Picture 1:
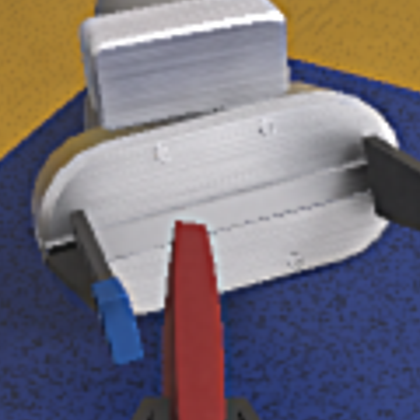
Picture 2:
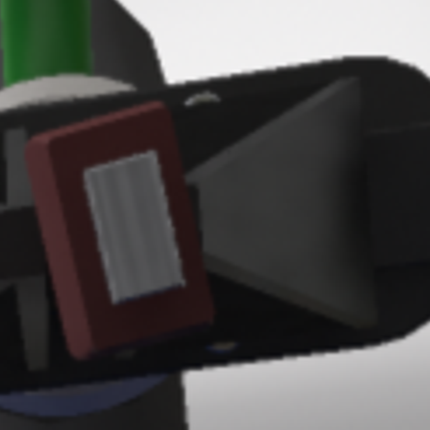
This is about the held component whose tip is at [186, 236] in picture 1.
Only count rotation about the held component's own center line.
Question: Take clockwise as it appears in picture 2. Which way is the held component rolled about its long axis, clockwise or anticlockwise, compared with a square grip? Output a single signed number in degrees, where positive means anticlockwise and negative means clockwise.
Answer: +7
